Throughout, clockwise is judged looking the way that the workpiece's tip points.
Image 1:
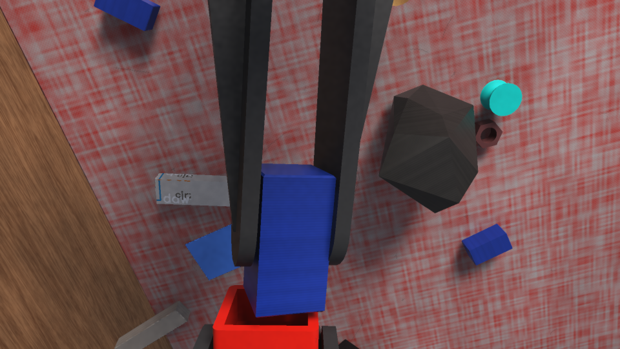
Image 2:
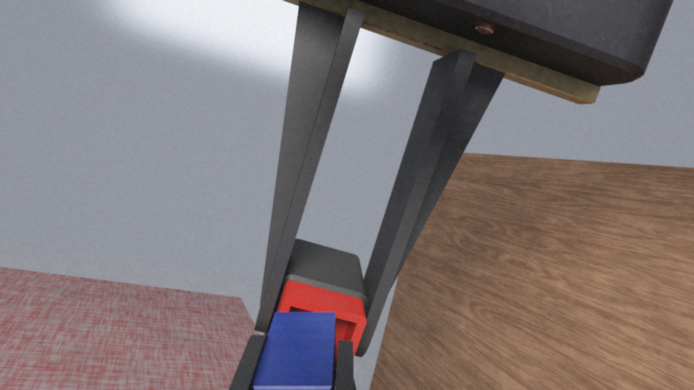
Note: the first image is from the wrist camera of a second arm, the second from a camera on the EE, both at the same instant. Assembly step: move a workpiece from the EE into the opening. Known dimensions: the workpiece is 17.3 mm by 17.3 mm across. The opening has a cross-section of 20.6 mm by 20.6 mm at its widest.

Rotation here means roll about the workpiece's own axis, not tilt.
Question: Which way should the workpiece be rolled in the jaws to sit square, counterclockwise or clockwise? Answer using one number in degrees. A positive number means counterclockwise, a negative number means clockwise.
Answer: -3.5

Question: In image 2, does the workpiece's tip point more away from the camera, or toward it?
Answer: Away

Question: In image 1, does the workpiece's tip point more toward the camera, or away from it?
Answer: Away
